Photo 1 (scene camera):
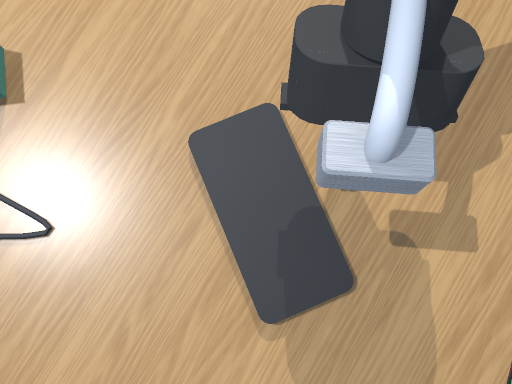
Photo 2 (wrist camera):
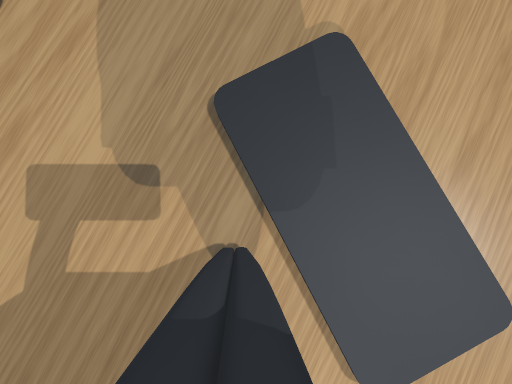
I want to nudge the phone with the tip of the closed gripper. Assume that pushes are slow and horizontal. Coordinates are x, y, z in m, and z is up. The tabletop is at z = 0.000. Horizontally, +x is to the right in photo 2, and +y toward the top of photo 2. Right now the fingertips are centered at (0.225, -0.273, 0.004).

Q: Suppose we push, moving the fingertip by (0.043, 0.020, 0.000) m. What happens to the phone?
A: It slides along with almost no turn.

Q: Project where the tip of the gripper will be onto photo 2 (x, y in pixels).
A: (333, 215)

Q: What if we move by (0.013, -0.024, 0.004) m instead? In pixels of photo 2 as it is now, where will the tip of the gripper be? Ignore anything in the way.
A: (265, 325)

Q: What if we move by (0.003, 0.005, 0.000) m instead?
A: (241, 250)

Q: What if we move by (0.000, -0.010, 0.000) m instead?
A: (235, 287)
